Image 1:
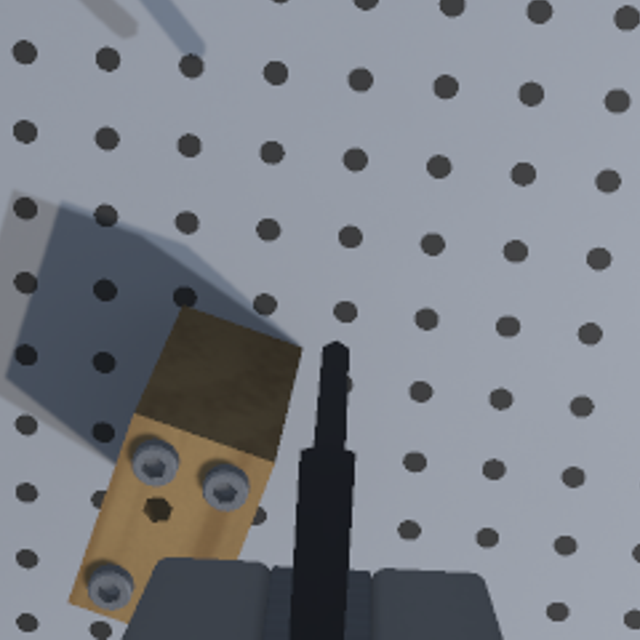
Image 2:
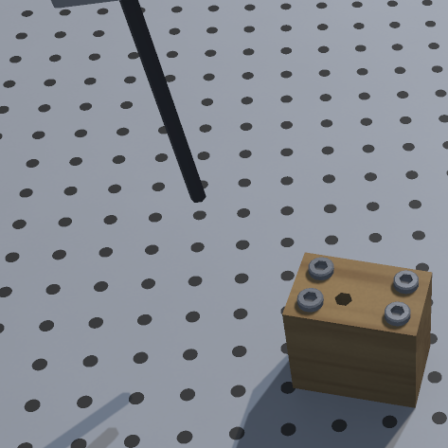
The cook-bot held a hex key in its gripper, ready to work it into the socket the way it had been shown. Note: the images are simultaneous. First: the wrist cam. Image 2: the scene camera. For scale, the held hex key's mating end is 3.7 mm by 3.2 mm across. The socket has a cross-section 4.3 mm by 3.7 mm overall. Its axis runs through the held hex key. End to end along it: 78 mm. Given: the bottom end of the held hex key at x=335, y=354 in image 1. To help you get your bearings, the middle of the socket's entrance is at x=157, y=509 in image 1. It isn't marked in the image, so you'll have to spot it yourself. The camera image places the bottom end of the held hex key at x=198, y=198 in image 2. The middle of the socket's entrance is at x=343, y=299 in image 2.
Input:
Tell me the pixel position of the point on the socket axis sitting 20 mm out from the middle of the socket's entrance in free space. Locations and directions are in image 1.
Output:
x=119, y=613

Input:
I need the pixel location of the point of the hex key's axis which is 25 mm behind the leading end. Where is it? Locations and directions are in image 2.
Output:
x=169, y=115

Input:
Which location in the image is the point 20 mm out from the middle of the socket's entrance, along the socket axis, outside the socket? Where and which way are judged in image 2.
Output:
x=339, y=242

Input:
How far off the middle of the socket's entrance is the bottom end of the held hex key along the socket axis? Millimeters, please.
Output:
12.4 mm

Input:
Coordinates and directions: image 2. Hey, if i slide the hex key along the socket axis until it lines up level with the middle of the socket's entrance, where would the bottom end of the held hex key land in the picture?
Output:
x=206, y=233

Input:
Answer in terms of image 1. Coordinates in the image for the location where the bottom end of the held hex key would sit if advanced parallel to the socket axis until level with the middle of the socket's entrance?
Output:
x=345, y=304

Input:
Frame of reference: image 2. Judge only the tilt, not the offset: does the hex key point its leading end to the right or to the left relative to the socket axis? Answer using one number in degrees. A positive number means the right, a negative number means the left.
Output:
6

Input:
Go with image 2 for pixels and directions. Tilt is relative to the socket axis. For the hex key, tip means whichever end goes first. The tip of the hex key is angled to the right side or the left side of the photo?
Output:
It is angled to the right side.

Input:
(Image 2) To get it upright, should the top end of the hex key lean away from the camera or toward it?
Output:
toward

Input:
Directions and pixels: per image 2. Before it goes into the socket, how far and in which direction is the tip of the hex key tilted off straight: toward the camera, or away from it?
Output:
4° toward the camera

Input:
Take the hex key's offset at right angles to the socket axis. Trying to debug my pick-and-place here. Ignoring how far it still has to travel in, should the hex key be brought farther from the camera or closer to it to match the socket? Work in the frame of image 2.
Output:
Closer

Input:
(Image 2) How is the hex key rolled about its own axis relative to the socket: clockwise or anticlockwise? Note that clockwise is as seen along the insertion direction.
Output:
Anticlockwise

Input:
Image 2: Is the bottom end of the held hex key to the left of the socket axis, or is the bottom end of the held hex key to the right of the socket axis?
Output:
Left
